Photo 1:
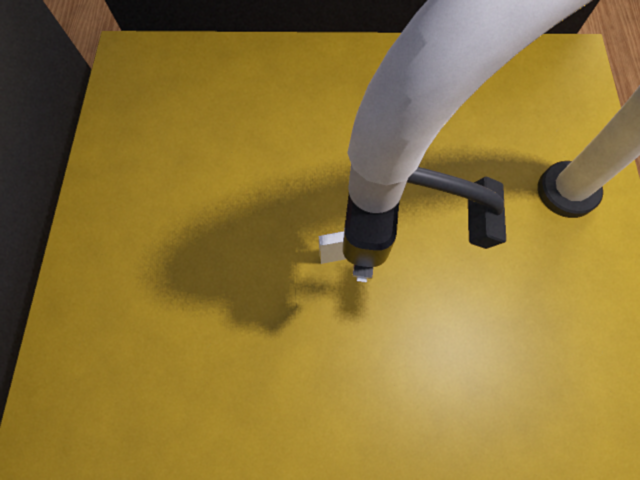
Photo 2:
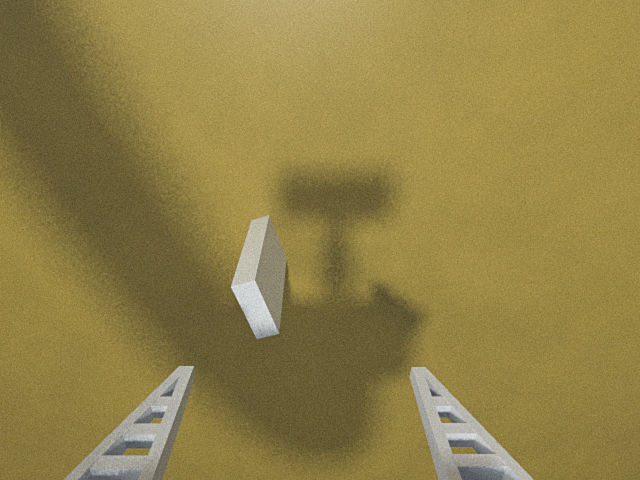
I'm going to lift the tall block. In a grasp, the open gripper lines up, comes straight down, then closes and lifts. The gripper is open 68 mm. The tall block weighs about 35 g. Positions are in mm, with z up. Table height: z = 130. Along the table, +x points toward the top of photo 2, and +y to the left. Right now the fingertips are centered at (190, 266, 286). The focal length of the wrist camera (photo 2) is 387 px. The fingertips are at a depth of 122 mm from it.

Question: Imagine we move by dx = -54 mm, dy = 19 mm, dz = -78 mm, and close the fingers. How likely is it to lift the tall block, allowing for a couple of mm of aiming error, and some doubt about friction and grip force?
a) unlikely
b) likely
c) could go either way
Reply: c

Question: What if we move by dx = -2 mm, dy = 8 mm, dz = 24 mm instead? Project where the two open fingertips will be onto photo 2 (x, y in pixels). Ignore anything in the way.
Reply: (138, 448) and (398, 447)

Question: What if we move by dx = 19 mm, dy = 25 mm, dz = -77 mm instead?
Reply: (176, 215) and (323, 217)

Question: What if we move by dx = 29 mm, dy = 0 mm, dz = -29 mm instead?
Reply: (204, 246) and (400, 249)

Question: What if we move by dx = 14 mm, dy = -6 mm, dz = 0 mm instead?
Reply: (208, 335) and (435, 337)

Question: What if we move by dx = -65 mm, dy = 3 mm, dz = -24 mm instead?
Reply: (225, 435) and (376, 435)

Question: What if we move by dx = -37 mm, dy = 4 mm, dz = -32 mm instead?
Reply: (217, 376) and (374, 376)

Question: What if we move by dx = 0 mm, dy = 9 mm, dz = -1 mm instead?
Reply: (167, 369) and (383, 370)
